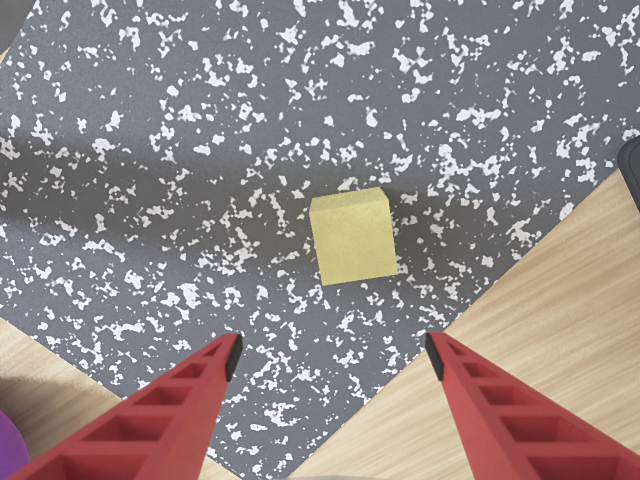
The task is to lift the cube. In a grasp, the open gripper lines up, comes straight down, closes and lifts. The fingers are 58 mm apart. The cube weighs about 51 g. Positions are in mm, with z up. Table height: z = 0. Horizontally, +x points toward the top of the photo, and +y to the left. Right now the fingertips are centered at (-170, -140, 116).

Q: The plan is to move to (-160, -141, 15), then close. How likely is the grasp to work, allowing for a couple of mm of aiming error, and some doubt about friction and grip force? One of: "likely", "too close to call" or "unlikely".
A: too close to call

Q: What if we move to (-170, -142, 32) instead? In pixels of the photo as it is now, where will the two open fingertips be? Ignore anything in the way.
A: (280, 257) and (393, 256)

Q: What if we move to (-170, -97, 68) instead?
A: (167, 282) and (299, 281)

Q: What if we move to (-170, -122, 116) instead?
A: (185, 340) and (365, 339)
